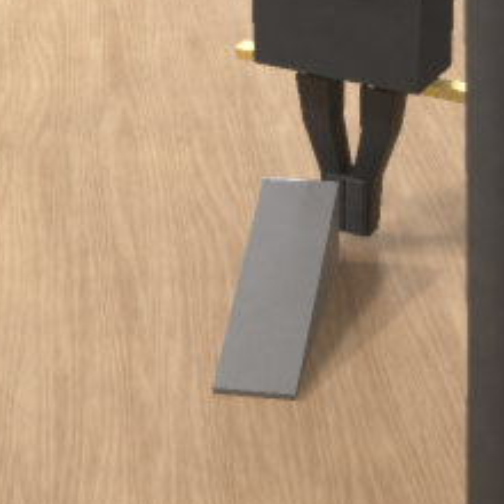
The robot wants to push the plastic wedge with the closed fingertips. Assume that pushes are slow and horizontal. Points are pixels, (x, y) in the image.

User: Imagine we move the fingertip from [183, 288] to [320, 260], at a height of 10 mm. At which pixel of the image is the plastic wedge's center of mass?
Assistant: [286, 276]

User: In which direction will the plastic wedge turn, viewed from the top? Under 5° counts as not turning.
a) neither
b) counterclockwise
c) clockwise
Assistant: c
